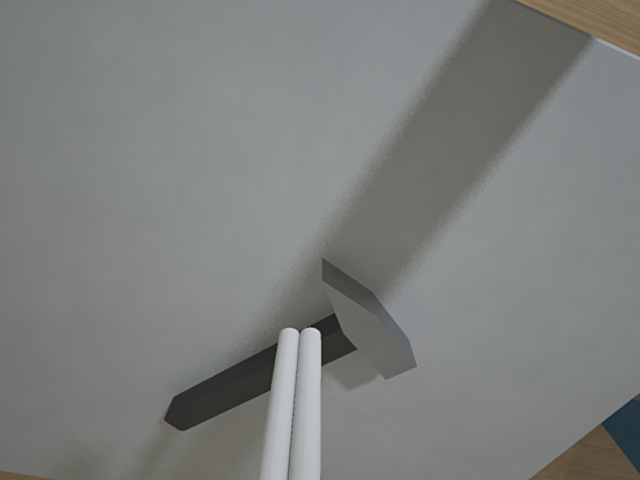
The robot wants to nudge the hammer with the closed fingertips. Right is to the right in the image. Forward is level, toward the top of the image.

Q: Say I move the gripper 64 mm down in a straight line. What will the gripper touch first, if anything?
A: Nothing
